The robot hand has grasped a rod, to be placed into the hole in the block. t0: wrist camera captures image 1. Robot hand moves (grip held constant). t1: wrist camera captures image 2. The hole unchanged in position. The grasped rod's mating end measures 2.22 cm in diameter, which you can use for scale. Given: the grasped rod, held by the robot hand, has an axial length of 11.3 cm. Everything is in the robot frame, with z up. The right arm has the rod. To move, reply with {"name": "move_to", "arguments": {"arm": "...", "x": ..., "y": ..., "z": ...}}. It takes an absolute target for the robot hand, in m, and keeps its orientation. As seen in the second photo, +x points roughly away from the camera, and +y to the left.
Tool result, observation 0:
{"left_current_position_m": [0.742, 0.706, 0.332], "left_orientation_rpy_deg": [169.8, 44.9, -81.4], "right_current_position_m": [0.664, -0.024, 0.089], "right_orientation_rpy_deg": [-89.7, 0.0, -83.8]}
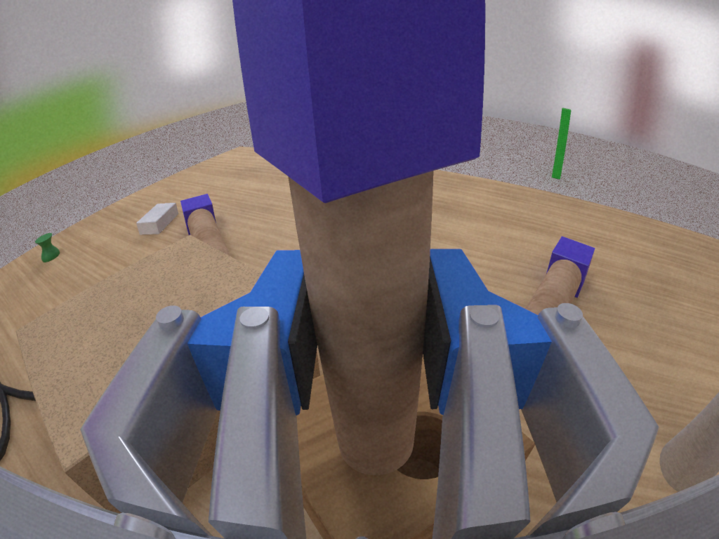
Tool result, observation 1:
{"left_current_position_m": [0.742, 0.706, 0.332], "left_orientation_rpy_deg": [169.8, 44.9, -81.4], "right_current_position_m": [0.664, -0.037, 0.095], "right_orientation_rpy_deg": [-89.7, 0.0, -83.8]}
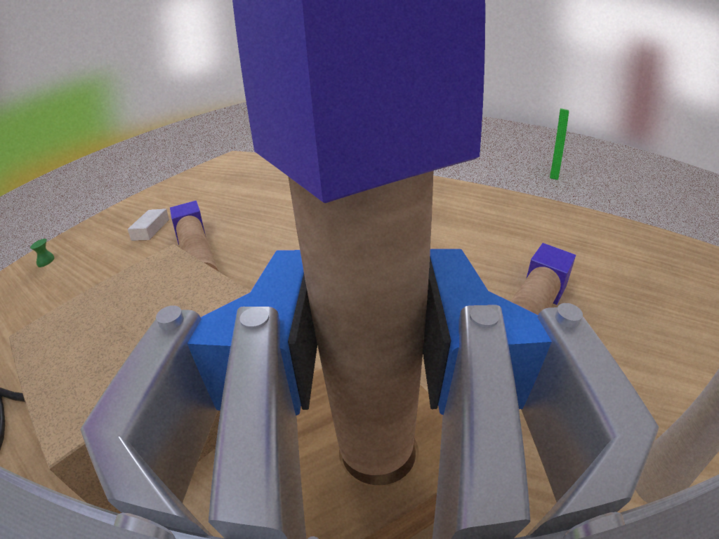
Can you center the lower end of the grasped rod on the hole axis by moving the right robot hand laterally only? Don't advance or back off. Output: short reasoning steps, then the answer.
Now at [0.664, -0.037, 0.095]
Move by [0.001, -0.001, 0.000]
x: 0.664 + 0.001 = 0.665
y: -0.037 - 0.001 = -0.038
z: 0.095 + 0.000 = 0.095
Answer: {"name": "move_to", "arguments": {"arm": "right", "x": 0.665, "y": -0.038, "z": 0.095}}
